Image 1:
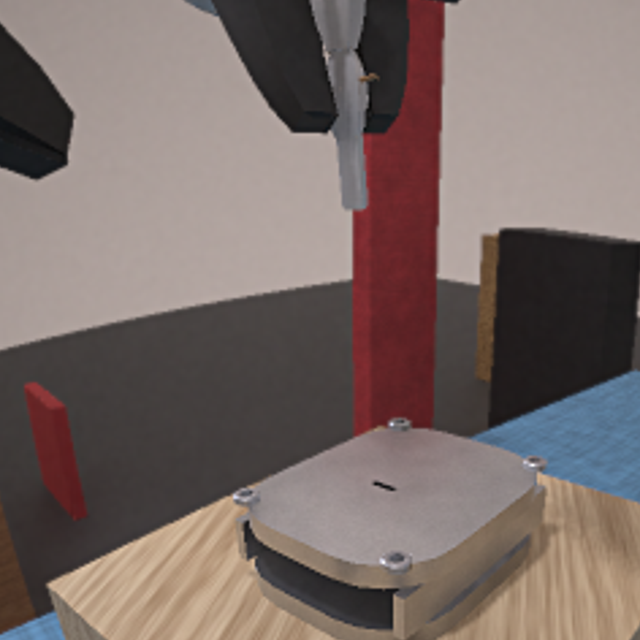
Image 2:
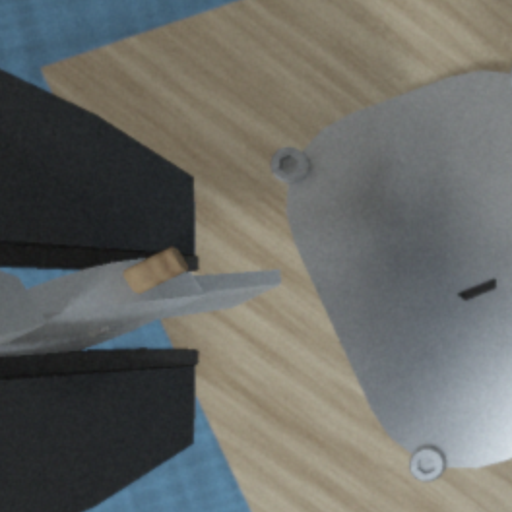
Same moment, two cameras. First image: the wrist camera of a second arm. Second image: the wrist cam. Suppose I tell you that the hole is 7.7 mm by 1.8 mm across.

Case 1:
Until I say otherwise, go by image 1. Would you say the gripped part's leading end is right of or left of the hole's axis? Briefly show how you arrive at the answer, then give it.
Tip at x=354, y=209, hole at x=383, y=486
Gap along the axis ≈ 68.1 mm
Pushed straight in, it lands at x=356, y=468
Its miss has a component of 26.8 px left
Scale that way ≈ 3.8 px/mm
Offset = 26.8 / 3.8 = 7.1 mm
=> Left
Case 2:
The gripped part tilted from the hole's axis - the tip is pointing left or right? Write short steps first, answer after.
Tip at x=354, y=209
50 mm back along its center line: x=338, y=10
If it were straight, that would be at x=358, y=9
The difference has a component of 19.1 px left
At about 4.28 px/mm, that's 19.1 / 4.28 = 4.5 mm
Its rear end leans asin(4.5 / 50) = 5° that way, so its tip points right
=> Right
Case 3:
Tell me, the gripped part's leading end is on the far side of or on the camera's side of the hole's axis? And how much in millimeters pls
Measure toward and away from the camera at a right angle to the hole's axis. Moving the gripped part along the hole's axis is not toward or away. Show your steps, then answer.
Tip at x=354, y=209, hole at x=383, y=486
Gap along the axis ≈ 68.1 mm
Pushed straight in, it lands at x=356, y=468
Its miss has a component of 17.8 px away from the camera
Scale that way ≈ 1.65 px/mm
Offset = 17.8 / 1.65 = 10.8 mm
=> Far side, 10.8 mm
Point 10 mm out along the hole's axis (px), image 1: x=383, y=450
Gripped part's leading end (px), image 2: x=258, y=289
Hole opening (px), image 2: x=478, y=290
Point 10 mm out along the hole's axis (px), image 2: x=468, y=288
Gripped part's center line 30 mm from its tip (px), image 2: x=83, y=309
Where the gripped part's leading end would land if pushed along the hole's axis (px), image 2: x=409, y=297
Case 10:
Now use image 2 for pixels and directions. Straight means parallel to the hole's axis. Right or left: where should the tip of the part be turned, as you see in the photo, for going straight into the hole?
left
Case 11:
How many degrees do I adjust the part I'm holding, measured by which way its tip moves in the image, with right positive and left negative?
-2°
